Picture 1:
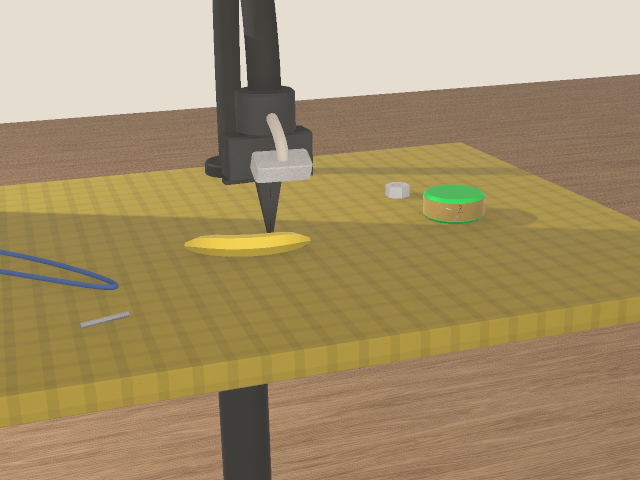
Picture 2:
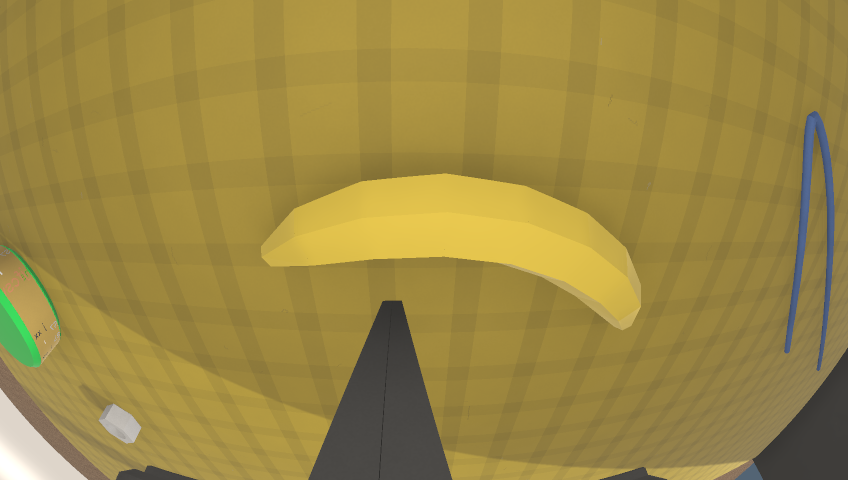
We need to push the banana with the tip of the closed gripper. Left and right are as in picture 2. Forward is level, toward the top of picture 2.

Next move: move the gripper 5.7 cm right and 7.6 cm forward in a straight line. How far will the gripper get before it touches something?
About 2.4 cm
